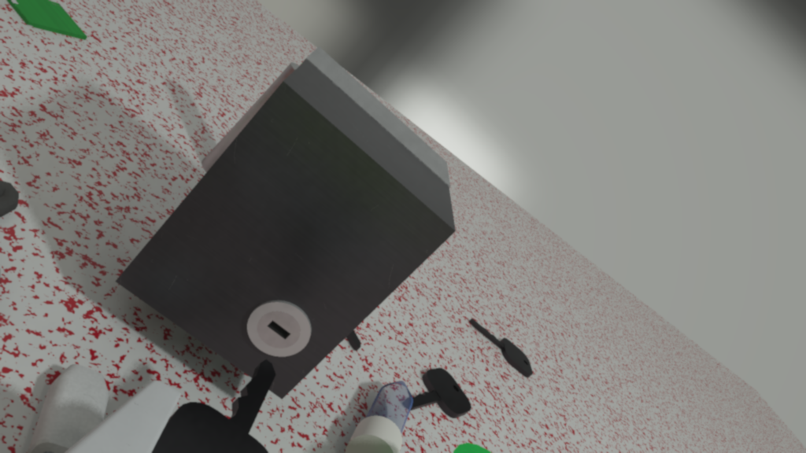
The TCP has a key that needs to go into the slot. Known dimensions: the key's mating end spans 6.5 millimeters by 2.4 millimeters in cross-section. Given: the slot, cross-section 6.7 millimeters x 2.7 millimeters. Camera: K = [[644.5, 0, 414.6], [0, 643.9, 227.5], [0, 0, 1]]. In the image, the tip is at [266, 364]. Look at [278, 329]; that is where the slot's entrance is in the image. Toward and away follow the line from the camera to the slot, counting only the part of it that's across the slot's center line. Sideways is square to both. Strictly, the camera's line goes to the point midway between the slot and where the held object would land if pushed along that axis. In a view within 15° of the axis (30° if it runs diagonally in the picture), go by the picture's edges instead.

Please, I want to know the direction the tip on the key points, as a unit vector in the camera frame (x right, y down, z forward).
[0.03, -0.30, 0.95]
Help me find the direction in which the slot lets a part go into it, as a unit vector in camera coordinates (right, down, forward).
[0.00, -0.39, 0.92]
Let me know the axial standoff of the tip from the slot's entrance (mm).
17.2
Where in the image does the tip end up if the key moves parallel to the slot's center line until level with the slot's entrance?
[279, 329]
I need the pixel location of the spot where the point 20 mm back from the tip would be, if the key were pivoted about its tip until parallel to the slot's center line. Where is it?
[248, 413]
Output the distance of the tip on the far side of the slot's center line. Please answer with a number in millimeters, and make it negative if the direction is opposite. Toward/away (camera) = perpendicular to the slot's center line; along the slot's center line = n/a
0.0
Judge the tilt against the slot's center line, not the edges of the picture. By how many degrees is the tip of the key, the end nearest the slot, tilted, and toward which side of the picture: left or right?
4° to the right
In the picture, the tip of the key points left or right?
right
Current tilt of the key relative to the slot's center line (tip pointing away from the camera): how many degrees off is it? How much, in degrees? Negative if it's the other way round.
4
